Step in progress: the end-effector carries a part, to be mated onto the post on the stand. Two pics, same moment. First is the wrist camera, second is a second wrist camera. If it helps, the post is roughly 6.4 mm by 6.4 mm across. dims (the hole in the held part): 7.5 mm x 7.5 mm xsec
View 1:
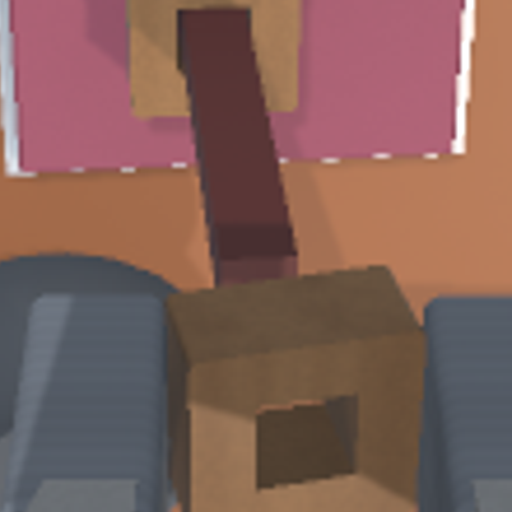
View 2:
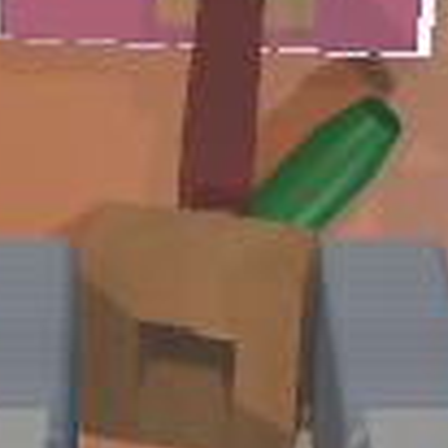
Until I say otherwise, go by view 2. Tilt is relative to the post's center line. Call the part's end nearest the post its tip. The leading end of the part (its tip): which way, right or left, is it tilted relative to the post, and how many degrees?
Right, 8°
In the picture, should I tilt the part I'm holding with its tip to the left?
Yes
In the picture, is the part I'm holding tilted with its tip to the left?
No
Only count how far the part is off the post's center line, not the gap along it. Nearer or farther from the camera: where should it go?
nearer
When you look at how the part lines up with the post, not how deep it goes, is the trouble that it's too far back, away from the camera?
Yes
